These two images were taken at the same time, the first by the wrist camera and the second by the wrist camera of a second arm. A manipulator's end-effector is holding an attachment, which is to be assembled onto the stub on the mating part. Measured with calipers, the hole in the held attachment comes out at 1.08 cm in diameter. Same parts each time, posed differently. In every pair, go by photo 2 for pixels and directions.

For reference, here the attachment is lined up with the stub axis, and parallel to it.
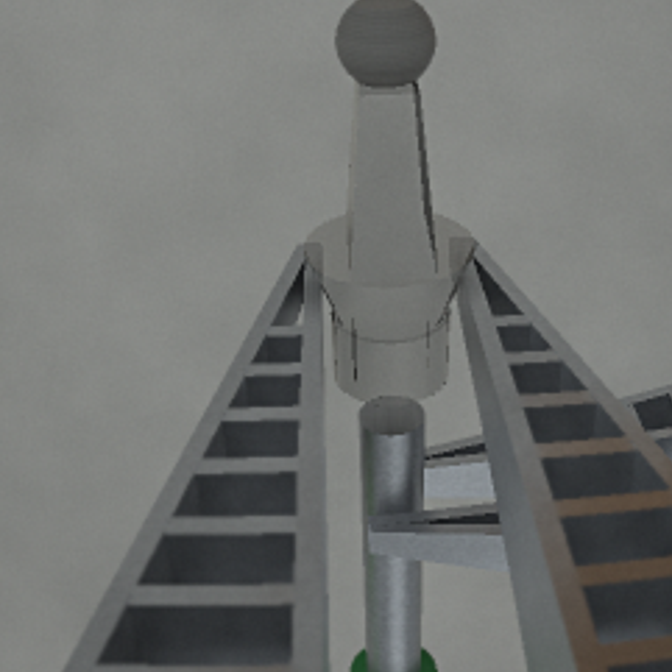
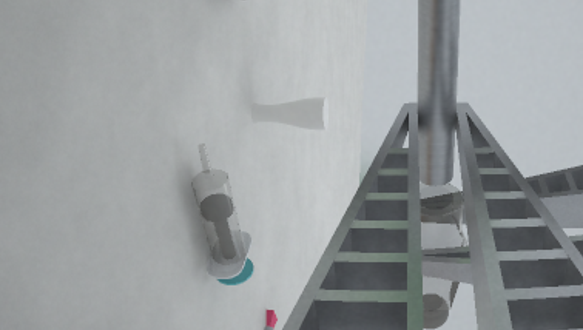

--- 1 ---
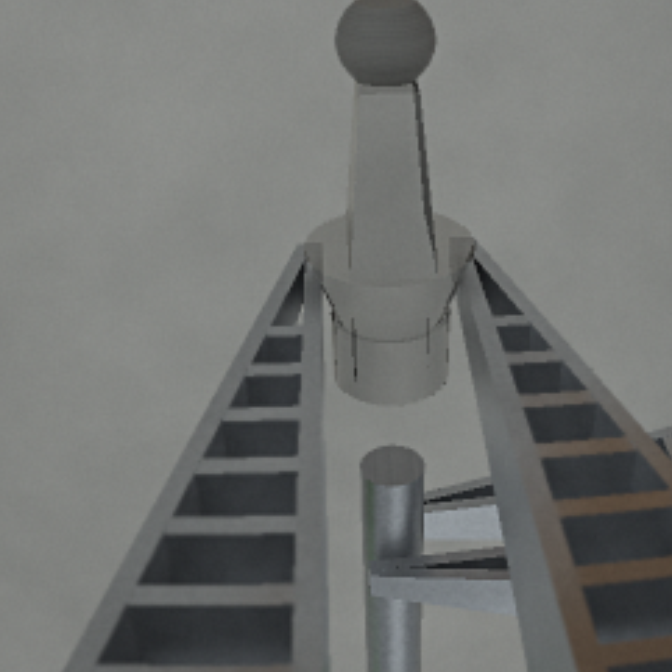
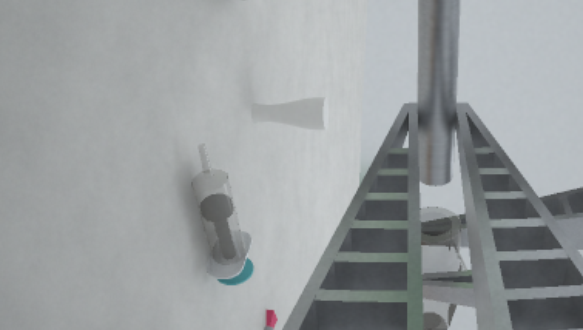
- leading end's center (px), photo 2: [433, 223]

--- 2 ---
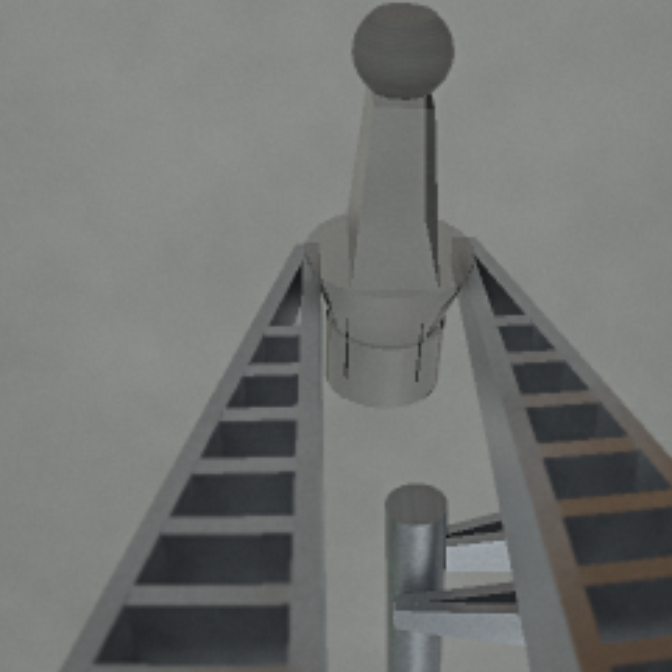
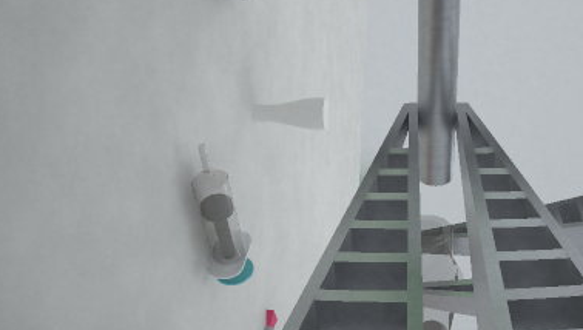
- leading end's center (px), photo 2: [425, 229]

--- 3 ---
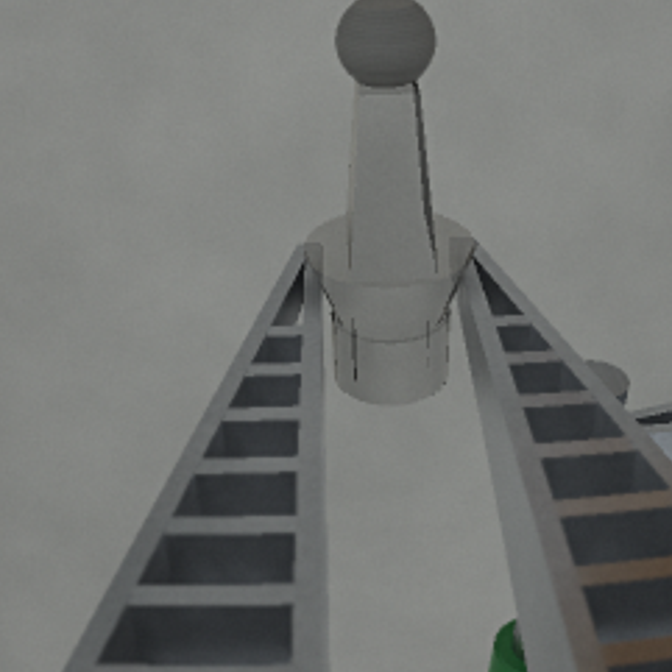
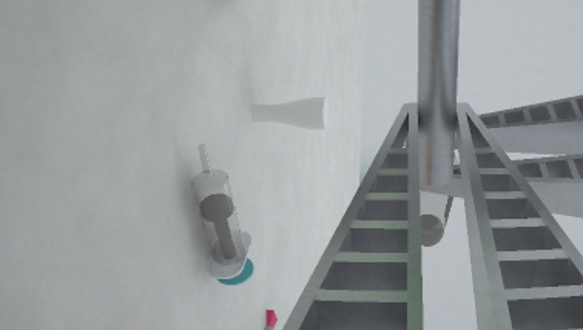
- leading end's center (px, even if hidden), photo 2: [429, 121]
